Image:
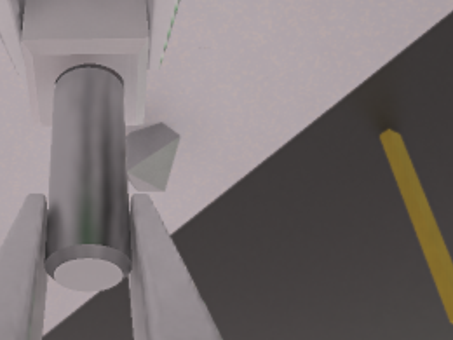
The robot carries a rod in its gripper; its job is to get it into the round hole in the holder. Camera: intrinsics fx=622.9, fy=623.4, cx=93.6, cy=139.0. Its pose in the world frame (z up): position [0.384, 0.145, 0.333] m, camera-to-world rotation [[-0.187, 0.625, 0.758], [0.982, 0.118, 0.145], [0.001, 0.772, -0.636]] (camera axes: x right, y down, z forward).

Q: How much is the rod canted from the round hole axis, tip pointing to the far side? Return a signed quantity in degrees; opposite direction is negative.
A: 0
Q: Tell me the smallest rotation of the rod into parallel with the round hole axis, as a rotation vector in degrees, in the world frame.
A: [0, 0, 0]
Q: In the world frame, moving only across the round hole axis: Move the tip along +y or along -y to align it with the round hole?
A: +y
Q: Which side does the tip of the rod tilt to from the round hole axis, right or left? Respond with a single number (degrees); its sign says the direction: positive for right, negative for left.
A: 0
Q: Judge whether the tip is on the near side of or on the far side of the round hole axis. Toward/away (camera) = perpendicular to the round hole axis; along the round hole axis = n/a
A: near side
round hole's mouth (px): x=89, y=90
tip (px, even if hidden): x=88, y=87
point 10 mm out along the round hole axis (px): x=89, y=126
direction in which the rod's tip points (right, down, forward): [0.00, -0.76, 0.65]
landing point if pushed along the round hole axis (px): x=88, y=78
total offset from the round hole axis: 3.3 mm
